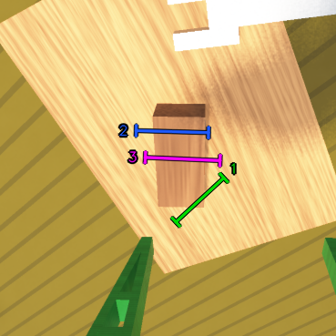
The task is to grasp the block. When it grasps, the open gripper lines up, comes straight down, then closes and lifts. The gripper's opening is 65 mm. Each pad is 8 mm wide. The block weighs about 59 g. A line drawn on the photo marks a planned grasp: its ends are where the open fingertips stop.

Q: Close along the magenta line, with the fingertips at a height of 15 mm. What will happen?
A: It's held firmly, and lifts cleanly.
